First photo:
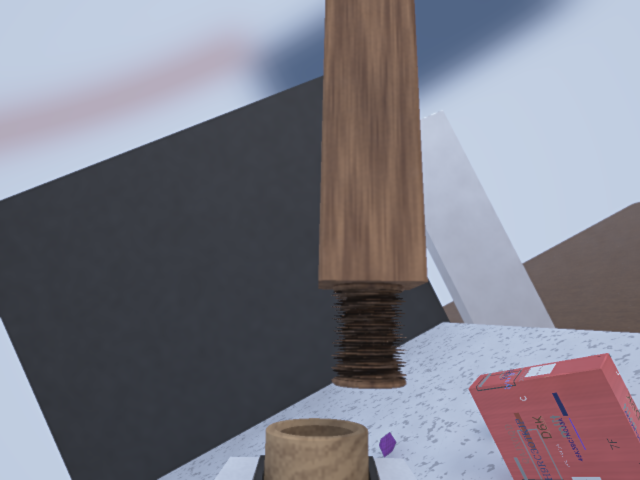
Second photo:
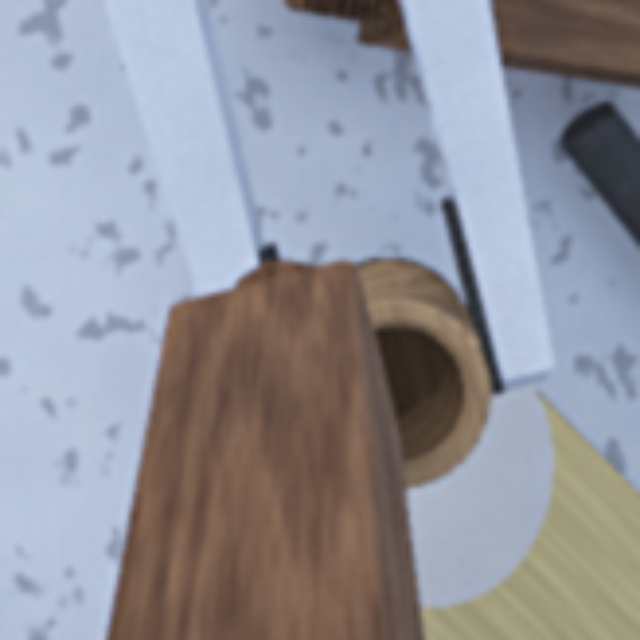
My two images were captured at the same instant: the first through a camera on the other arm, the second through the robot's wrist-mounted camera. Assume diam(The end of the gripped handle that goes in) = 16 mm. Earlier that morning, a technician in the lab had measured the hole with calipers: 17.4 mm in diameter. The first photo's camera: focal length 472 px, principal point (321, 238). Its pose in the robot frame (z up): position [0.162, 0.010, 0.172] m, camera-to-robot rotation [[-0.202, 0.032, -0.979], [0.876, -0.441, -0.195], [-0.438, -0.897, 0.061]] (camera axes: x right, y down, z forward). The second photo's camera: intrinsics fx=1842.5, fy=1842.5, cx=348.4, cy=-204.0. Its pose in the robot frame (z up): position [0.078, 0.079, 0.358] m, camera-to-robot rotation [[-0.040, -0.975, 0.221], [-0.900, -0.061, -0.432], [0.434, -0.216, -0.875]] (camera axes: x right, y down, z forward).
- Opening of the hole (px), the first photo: (317, 427)
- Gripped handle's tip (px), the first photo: (369, 384)
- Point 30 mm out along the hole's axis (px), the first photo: (318, 298)
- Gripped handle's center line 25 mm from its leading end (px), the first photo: (368, 264)
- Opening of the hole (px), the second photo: (397, 396)
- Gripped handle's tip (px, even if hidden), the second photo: (284, 323)
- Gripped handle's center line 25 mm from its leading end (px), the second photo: (283, 388)
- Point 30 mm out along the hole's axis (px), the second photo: (412, 483)
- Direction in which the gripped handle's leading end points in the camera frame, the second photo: [-0.03, 0.00, 1.00]
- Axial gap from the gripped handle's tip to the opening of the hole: 11.5 mm
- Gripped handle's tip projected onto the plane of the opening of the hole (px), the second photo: (285, 297)
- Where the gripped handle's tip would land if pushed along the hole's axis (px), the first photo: (369, 443)
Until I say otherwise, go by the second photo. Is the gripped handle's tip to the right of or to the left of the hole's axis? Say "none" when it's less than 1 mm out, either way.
Left
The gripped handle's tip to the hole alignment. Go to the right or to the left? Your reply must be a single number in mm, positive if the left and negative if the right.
-13.1
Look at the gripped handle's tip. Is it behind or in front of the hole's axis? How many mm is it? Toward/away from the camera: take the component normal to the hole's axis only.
In front, 13.8 mm
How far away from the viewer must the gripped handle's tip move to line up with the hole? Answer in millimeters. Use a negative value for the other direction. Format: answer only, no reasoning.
13.8
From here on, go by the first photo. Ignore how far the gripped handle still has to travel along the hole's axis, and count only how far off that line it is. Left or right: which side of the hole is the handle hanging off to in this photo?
right
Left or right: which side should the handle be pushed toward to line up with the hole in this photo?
left
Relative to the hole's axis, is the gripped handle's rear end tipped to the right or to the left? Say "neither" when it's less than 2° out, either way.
neither
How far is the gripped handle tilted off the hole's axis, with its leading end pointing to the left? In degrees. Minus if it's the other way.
0
